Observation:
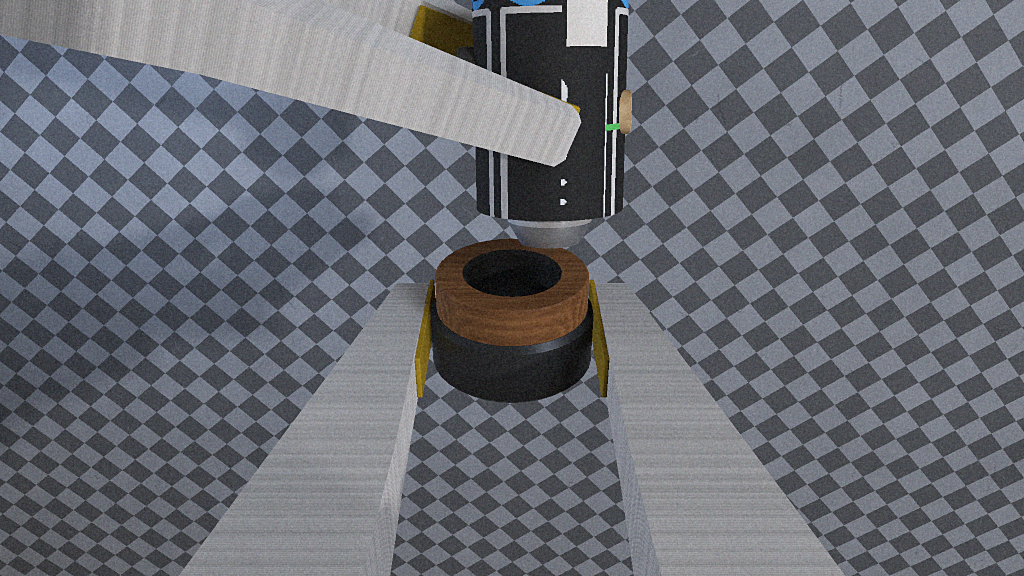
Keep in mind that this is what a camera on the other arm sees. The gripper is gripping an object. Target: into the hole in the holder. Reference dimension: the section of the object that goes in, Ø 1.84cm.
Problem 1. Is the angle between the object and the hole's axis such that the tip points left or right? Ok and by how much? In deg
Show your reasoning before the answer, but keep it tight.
Tip at (549,241)
30 mm back along its center line: (549,103)
If it were straight, that would be at (552,109)
The difference has a component of 2.5 px left
At about 4.81 px/mm, that's 2.5 / 4.81 = 0.5 mm
Its rear end leans asin(0.5 / 30) = 1° that way, so its tip points right
=> 1° right

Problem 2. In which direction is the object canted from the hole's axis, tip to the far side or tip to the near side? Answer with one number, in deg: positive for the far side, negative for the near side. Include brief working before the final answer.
If it were straight, the object would be seen about 64° from end-on
It's seen about 78° from end-on
Its rear end leans 78 - 64 = 14° to the far side, so its tip points to the near side
=> -14

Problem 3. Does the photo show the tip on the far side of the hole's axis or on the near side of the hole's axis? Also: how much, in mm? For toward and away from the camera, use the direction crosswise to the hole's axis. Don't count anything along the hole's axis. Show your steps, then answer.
Tip at (549,241), hole at (512,271)
Gap along the axis ≈ 8.7 mm
Pushed straight in, it lands at (548,276)
Its miss has a component of 3.9 px to the near side
Scale that way ≈ 2.09 px/mm
Offset = 3.9 / 2.09 = 1.9 mm
=> 1.9 mm to the near side
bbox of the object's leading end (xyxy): [520, 235, 578, 248]
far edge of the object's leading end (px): (548,235)
